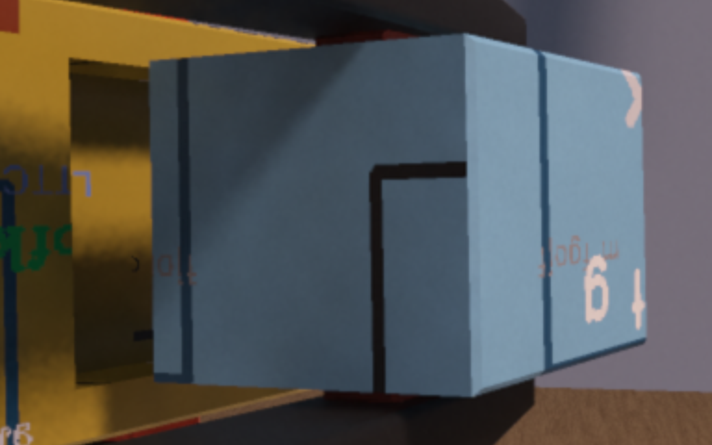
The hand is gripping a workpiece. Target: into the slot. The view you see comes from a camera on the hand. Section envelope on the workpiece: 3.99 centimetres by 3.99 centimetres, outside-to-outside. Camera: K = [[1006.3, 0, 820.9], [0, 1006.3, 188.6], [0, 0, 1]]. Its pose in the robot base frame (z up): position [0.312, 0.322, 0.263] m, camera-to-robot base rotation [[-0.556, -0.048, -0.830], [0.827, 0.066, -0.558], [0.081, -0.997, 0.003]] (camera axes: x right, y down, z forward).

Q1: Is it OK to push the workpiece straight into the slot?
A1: Yes. It's lined up and straight, so slide it straight in.
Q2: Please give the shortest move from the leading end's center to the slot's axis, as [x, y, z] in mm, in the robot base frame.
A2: [0.0, 0.0, 0.0]
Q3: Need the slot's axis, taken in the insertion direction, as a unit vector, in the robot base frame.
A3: [0.27, -0.96, -0.11]
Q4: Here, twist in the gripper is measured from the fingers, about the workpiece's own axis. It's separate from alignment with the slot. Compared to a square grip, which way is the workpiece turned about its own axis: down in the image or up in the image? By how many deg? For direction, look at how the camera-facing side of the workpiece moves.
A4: 0°
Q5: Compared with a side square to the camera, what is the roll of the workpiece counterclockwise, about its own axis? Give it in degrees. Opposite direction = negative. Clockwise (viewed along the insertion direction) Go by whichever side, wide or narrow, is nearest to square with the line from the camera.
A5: 0
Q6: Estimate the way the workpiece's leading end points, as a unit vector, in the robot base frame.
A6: [0.27, -0.96, -0.10]
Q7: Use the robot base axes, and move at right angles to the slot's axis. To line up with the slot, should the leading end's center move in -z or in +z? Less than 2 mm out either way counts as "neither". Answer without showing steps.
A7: neither
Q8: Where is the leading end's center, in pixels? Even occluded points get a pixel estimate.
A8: [278, 217]
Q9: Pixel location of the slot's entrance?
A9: [217, 218]
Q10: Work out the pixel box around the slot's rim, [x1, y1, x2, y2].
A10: [68, 57, 331, 390]
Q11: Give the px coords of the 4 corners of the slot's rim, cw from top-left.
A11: [68, 57], [326, 89], [331, 342], [75, 390]
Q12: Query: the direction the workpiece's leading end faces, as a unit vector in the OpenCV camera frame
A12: [-0.95, 0.02, 0.31]
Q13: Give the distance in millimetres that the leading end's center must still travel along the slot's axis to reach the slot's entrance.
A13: 11 mm
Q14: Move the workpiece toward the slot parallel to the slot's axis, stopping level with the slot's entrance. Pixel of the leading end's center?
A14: [218, 218]
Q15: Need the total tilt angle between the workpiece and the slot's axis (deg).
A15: 0°
